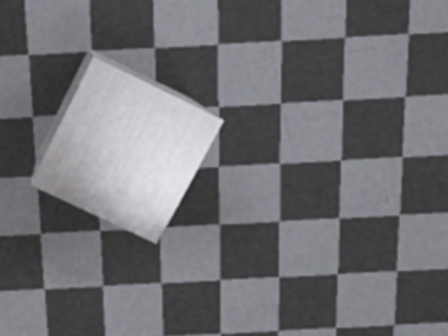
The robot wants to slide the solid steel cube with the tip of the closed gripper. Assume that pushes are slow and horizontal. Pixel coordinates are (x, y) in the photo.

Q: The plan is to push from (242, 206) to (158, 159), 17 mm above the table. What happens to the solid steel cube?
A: It slides along with almost no turn.
